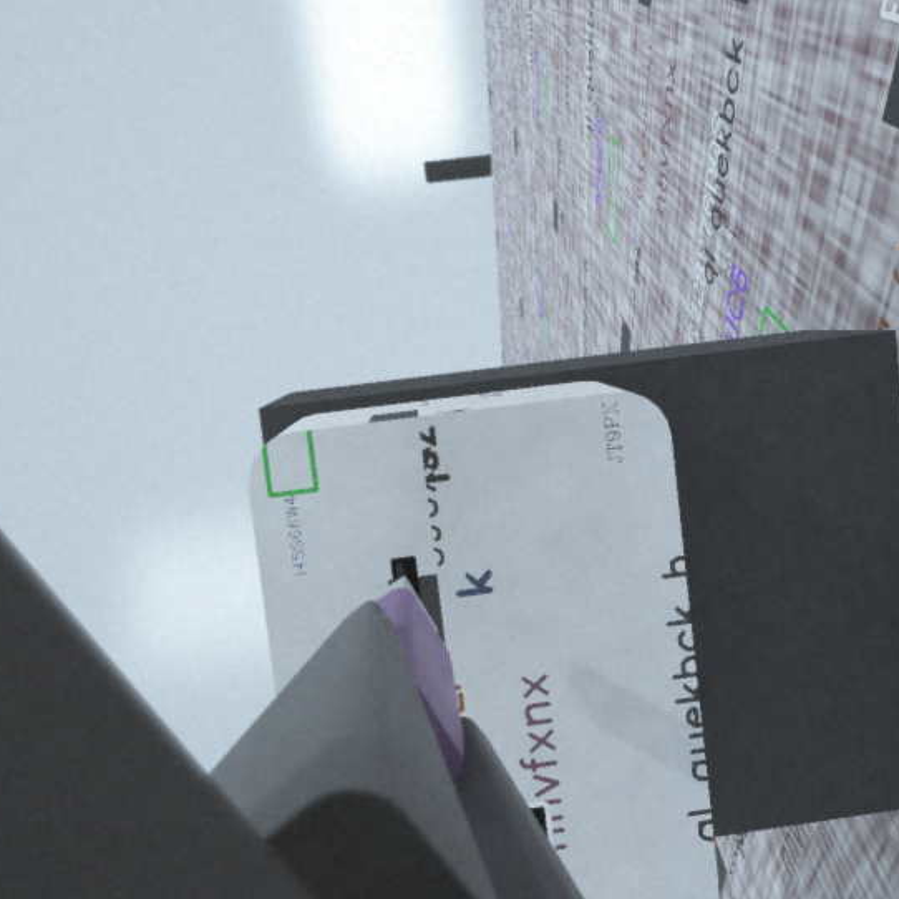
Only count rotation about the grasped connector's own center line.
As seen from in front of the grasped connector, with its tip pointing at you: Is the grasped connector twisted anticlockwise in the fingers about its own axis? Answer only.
Yes
